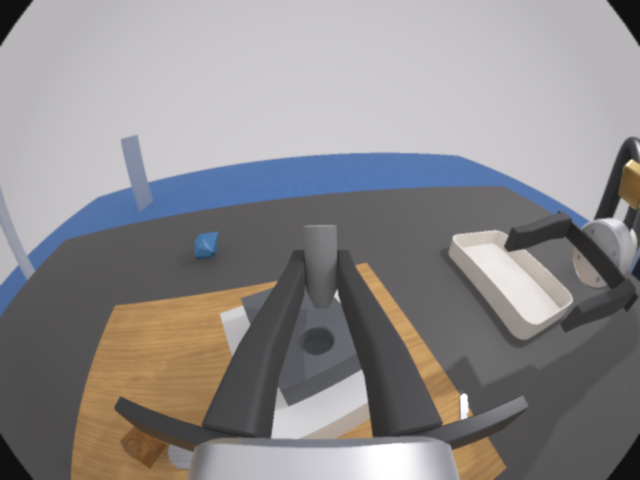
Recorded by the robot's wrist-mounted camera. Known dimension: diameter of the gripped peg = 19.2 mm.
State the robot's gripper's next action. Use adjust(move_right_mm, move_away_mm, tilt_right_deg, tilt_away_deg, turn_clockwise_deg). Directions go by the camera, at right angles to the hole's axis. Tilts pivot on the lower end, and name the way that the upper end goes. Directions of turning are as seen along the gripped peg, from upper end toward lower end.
adjust(-4.8, -16.4, -2, -25, 0)
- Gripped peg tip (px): (322, 306)
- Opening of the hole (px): (316, 339)
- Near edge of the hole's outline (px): (316, 353)
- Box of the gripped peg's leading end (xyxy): [314, 303, 329, 309]
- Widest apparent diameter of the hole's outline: 34 px
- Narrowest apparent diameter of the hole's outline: 27 px
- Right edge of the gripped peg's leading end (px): (329, 305)
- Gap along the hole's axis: 0.0130 m
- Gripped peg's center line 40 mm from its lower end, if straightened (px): (319, 253)
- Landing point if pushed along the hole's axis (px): (322, 319)
